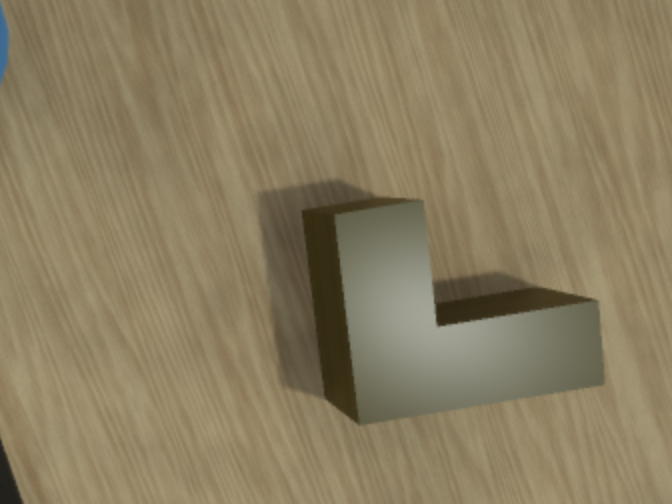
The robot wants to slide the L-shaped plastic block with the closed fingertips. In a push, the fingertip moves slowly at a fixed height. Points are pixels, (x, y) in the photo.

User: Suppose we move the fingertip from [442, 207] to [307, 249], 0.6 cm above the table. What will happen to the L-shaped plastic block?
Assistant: It slides, and turns counterclockwise by about 40° (seen from above).

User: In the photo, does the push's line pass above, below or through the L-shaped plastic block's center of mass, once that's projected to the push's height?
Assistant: Above it

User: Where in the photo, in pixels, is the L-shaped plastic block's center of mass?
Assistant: [423, 323]

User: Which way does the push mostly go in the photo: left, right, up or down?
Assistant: left
